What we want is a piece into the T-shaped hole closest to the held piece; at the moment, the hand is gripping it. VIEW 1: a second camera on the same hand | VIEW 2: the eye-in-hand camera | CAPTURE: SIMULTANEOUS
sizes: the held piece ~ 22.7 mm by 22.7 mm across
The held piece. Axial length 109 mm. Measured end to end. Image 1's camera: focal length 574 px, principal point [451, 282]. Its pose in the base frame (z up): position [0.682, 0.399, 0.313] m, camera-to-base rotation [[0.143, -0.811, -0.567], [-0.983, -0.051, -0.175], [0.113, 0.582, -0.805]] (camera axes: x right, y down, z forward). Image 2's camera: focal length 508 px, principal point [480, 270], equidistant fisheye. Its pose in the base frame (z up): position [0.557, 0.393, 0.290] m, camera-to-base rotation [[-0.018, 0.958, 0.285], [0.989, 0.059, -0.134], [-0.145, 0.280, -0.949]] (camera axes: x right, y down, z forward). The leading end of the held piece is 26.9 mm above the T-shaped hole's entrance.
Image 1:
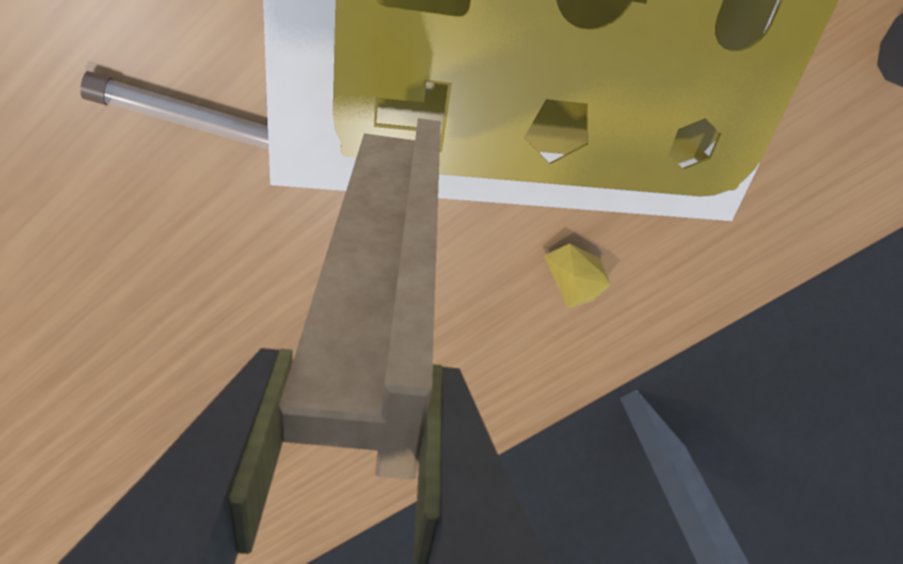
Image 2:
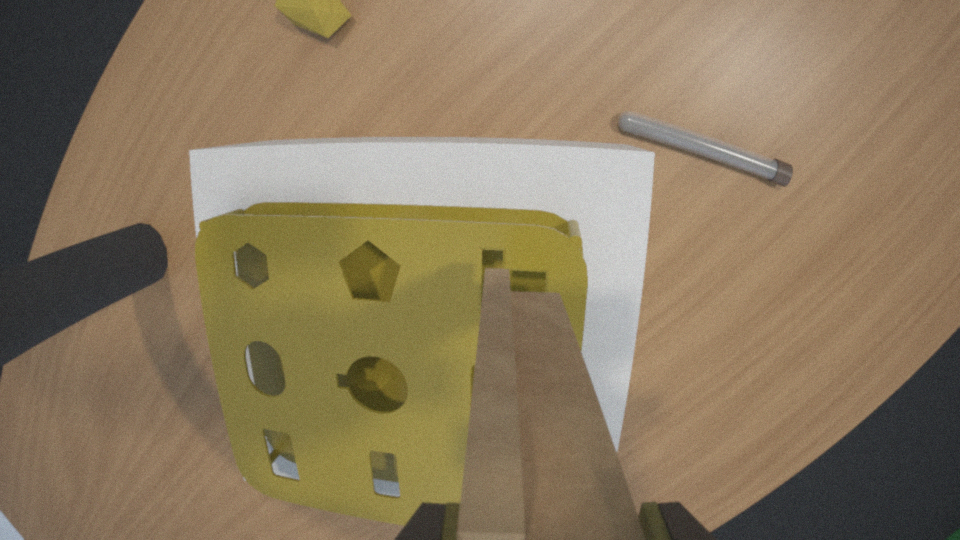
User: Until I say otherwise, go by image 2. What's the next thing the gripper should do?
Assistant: Swing the piece's tail end 6 deg left and 3 deg to the far side, pivoting on its leading end. Shift the piece 4.4 mm left and 2.9 mm to the far side. Then push it straight in.
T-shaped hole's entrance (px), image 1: [411, 115]
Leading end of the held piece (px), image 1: [400, 150]
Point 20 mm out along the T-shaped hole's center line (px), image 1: [414, 136]
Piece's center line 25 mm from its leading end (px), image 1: [393, 187]
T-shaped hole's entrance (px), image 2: [513, 283]
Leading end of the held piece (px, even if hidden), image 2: [521, 304]
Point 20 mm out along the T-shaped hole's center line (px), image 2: [507, 302]
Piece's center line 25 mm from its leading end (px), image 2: [525, 335]
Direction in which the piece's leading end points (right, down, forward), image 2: [0.04, -0.26, 0.97]
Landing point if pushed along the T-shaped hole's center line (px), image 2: [526, 278]
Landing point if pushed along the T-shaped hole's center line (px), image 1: [396, 119]
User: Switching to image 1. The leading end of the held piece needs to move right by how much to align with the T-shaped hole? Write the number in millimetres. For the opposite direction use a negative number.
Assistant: 5.1
